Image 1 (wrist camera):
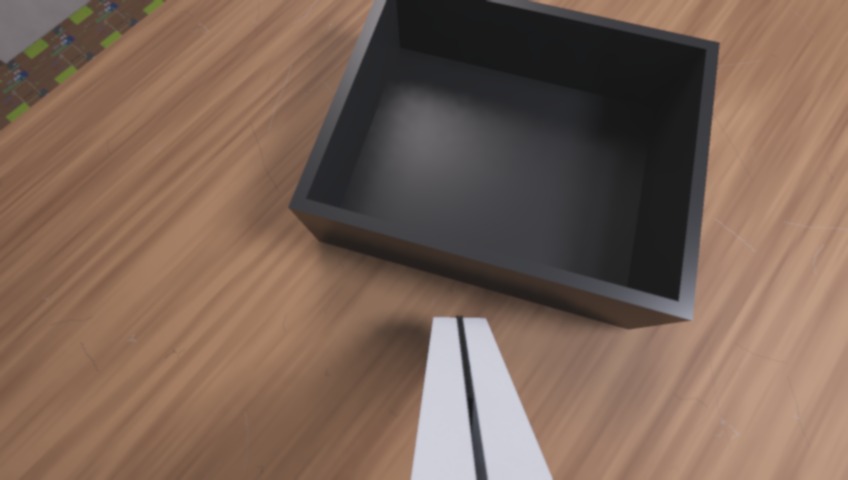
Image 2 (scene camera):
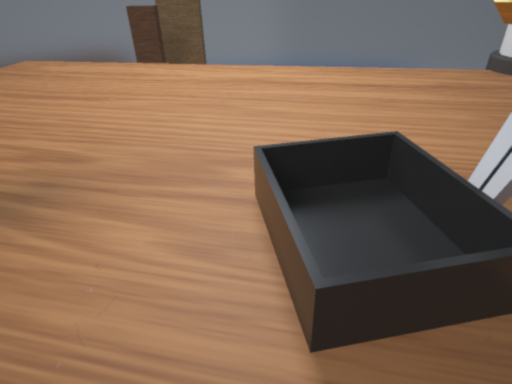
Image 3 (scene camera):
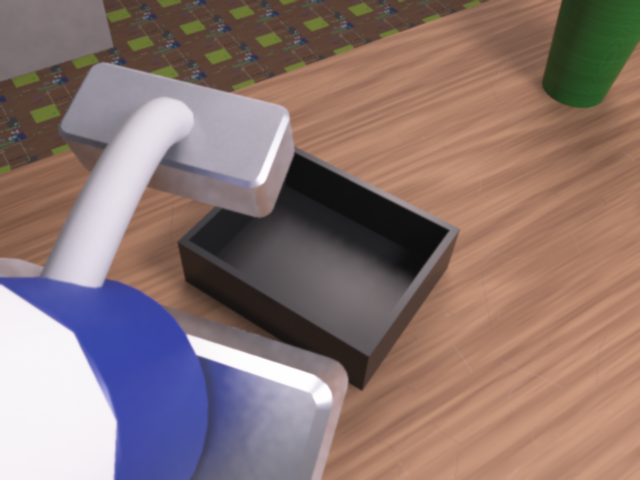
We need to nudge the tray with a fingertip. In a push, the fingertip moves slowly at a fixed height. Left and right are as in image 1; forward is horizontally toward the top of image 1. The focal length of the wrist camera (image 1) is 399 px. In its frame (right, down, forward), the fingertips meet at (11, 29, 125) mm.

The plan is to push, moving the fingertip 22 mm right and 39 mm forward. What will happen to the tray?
It slides, and turns counterclockwise by about 15° (seen from above).

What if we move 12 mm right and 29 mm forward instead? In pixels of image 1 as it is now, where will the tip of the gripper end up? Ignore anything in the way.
(492, 244)

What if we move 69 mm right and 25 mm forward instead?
(663, 253)

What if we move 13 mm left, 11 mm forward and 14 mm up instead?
(417, 290)

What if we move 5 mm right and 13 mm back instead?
(476, 376)

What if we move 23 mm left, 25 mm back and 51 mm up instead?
(355, 462)
